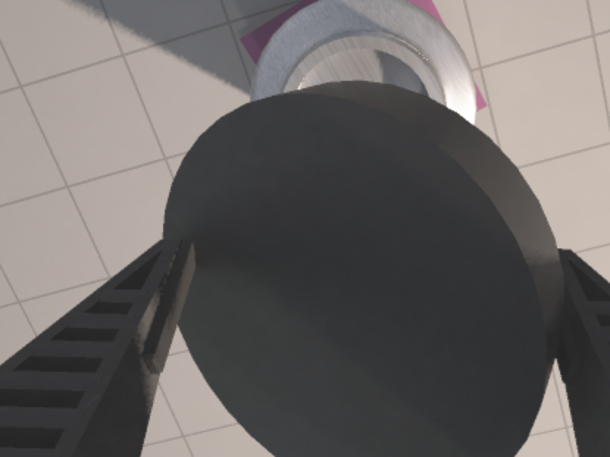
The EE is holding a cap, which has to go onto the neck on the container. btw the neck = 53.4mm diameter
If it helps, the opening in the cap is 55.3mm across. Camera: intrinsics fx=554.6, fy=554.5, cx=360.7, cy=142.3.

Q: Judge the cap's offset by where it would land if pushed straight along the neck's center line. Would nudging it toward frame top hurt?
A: No

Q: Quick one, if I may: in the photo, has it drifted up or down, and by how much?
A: Down, 3.2 mm

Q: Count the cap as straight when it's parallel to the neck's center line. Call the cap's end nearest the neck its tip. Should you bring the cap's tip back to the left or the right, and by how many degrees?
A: The left, 27°

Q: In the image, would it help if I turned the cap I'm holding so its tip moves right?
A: No

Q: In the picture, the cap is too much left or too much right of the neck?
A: Too much right
